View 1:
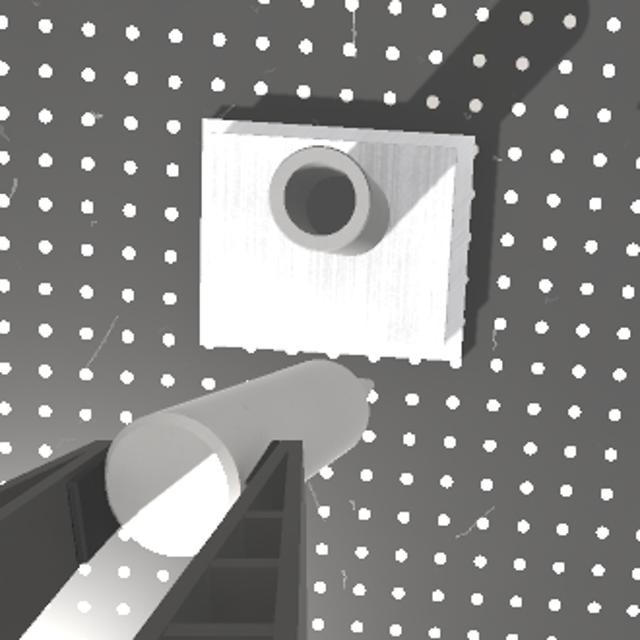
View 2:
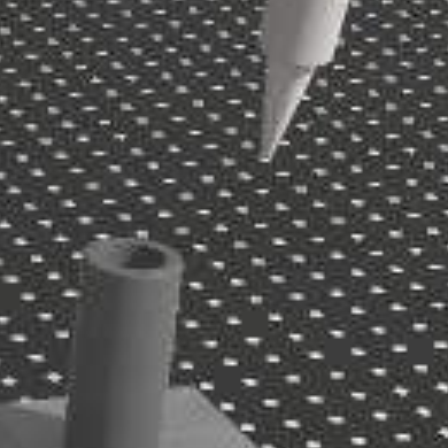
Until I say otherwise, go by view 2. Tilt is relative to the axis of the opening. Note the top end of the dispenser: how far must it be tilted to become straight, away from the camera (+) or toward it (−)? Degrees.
8°
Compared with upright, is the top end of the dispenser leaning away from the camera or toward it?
toward
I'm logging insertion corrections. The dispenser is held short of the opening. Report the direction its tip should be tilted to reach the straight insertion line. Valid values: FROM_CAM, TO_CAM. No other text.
TO_CAM
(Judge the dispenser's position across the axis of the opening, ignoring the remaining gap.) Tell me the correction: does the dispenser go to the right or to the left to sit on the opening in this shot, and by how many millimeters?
To the left, 26.0 millimeters
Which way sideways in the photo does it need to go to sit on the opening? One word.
left
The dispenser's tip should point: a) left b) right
b
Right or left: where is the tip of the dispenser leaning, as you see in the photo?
left
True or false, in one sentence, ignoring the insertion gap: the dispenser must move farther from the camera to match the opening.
False, it must not move farther from the camera.
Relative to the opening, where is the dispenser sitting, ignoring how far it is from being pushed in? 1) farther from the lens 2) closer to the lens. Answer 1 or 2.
1
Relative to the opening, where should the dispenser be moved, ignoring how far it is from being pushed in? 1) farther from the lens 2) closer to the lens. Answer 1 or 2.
2
